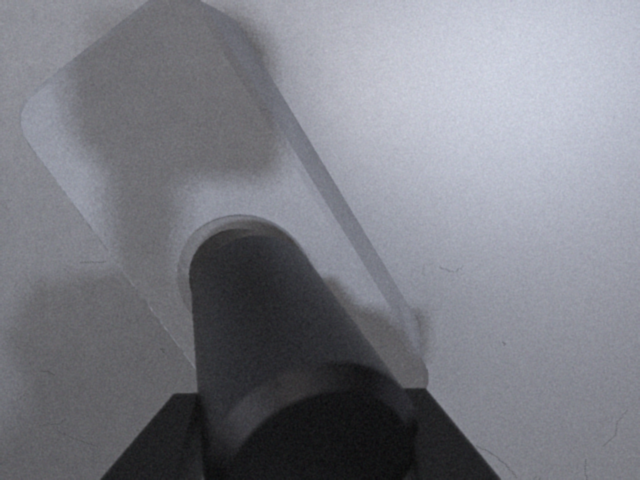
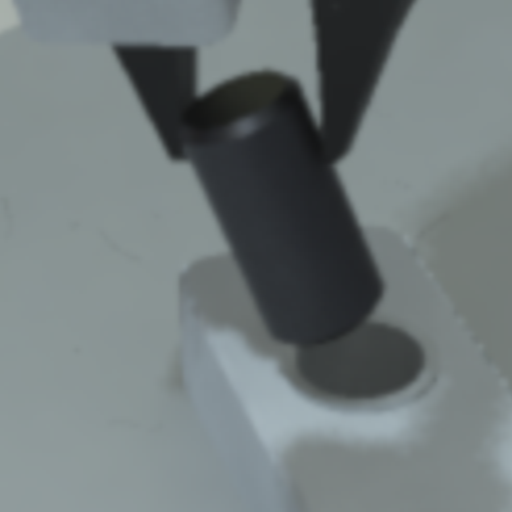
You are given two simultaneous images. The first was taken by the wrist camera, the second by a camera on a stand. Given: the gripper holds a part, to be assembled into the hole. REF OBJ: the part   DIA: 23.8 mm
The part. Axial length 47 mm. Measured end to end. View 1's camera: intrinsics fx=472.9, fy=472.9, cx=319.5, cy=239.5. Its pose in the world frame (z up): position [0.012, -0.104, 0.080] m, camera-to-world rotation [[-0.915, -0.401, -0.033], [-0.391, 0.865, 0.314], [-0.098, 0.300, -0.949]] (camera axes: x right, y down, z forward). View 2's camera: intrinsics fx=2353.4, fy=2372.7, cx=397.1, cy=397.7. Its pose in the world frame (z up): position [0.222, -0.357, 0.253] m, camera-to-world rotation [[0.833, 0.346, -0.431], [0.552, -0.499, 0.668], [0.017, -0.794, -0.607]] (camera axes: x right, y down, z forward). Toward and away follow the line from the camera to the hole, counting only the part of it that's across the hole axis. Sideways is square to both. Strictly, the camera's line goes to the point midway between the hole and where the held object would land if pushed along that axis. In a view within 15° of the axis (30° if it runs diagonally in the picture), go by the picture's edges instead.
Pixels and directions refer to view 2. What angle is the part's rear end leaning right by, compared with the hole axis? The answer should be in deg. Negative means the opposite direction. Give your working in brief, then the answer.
Leading end at (329, 314)
30 mm back along its center line: (269, 179)
If it were straight, that would be at (328, 177)
The difference has a component of 59.7 px left
At about 5.55 px/mm, that's 59.7 / 5.55 = 10.8 mm
Its rear end leans asin(10.8 / 30) = 21° that way, so its leading end points right
Final answer: -21
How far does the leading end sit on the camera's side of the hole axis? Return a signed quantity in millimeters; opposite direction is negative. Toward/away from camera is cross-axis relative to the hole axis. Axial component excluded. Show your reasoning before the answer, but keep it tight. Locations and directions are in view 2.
View 2: leading end at (329, 314), hole at (360, 358)
View 1: leading end at (254, 290), hole at (243, 282)
Let g be the gap along the axis, d the offset away from view 2's camera, and s the offset to the right in view 2
s ≈ -6.0 mm
In view 2 it looks 8.1 mm out along the axis: 0.8 g + 0.59 d = 8.1
In view 1 it looks 2.6 mm across the axis (right is positive): 0.7 d - 0.72 s = 2.6
Solving: g = 11.9 mm, d = -2.5 mm
Final answer: +2.5
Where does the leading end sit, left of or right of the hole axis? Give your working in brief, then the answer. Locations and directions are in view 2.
Leading end at (329, 314), hole at (360, 358)
Gap along the axis ≈ 11.9 mm
Pushed straight in, it lands at (329, 366)
Its miss has a component of 31.3 px left
Scale that way ≈ 5.24 px/mm
Offset = 31.3 / 5.24 = 6.0 mm
Final answer: left
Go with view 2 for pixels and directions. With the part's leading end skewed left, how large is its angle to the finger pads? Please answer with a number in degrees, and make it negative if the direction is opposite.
-15
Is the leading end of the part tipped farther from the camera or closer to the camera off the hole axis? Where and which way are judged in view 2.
closer
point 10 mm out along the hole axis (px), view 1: (231, 302)
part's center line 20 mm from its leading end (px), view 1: (274, 343)
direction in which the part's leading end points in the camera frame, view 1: [-0.28, -0.30, 0.91]
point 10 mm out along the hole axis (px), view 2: (360, 315)
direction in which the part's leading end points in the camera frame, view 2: [0.34, 0.79, 0.50]
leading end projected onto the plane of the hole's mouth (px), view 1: (267, 268)
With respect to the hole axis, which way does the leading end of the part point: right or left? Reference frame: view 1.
left
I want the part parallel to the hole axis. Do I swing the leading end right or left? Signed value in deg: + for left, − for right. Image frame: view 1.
-19
